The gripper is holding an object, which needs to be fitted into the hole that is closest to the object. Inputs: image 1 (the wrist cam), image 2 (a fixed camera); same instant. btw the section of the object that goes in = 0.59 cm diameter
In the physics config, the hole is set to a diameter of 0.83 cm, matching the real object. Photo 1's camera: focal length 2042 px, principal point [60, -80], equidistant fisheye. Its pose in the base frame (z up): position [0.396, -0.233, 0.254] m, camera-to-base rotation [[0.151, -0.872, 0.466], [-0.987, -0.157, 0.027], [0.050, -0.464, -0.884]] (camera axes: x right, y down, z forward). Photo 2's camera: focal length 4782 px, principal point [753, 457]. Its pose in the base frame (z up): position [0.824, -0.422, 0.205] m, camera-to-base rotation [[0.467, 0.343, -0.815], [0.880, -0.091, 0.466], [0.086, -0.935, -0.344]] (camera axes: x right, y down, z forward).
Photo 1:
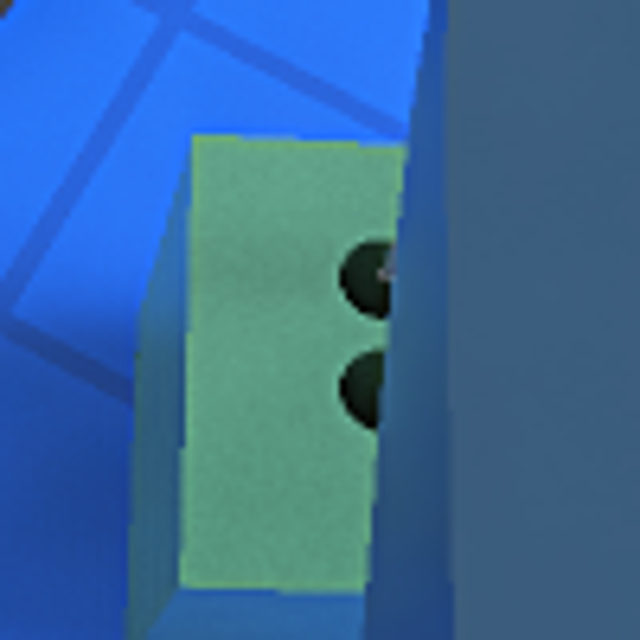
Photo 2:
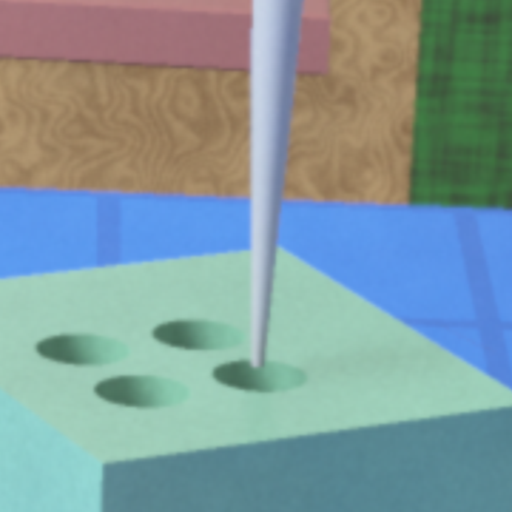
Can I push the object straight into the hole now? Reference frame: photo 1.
Yes. It's lined up and straight, so guide it straight in.
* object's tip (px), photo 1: [385, 276]
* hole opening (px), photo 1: [380, 278]
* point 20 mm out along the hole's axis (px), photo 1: [423, 210]
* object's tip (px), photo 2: [257, 364]
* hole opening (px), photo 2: [259, 375]
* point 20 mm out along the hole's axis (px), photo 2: [271, 156]
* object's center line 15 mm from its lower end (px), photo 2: [266, 200]
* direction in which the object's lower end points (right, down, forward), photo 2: [-0.09, 0.94, 0.34]
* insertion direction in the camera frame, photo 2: [-0.09, 0.94, 0.34]
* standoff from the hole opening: 0.10 cm
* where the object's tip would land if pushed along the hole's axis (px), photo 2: [257, 375]
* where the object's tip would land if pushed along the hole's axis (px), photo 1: [382, 279]
